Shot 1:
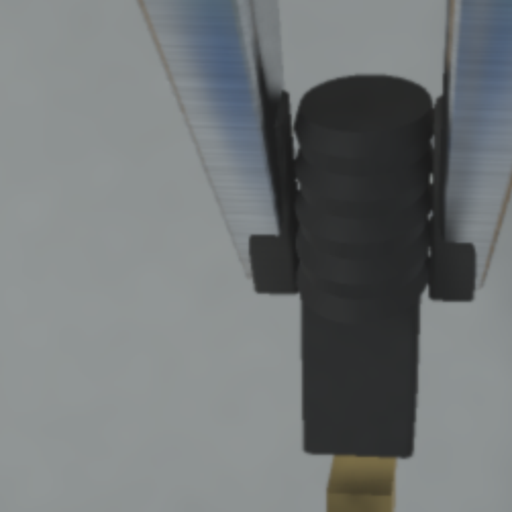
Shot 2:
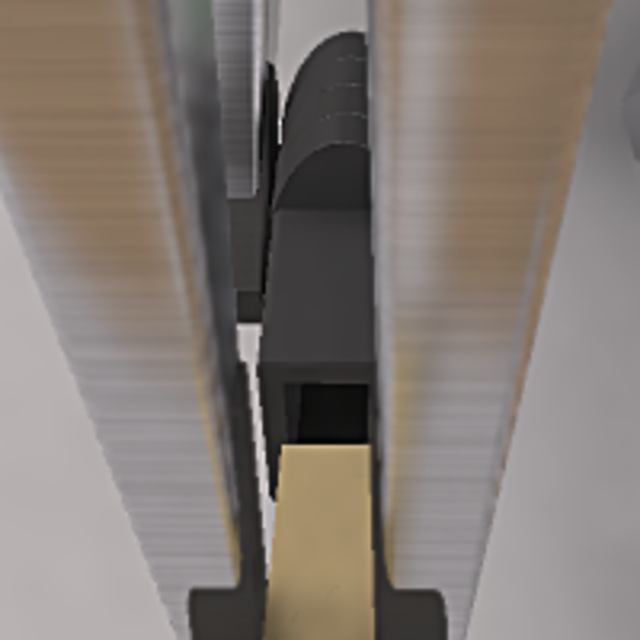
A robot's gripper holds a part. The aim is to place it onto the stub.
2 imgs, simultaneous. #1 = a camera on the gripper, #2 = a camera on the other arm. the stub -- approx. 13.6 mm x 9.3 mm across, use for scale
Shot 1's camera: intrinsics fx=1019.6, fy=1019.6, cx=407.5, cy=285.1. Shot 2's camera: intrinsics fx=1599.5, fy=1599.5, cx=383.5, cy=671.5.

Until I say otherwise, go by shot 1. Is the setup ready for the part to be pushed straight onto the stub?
Yes. It's lined up and straight, so slide it straight on.

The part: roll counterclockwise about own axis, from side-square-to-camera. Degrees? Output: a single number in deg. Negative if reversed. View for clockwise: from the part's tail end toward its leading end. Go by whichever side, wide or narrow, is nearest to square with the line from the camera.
-4
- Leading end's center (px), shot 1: [363, 420]
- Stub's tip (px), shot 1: [362, 467]
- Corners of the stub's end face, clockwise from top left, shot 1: [336, 441], [396, 444], [391, 496], [325, 493]
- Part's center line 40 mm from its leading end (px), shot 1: [366, 151]
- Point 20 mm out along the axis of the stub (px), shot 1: [364, 346]
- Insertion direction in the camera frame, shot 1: [-0.03, 0.92, 0.39]
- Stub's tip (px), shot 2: [335, 496]
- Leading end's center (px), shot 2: [339, 438]
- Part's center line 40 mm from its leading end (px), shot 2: [355, 193]
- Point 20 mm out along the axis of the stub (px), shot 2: [344, 357]
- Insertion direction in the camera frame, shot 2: [-0.03, 0.79, -0.61]
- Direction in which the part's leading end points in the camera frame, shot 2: [-0.03, 0.79, -0.61]
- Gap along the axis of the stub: 8.0 mm
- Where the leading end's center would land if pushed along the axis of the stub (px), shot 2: [335, 496]
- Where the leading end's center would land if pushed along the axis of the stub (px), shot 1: [362, 467]

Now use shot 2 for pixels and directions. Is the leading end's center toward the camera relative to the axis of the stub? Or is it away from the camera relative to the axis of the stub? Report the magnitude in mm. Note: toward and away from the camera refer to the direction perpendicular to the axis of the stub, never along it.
0.0 mm

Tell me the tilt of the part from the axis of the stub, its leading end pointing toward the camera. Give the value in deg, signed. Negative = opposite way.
0
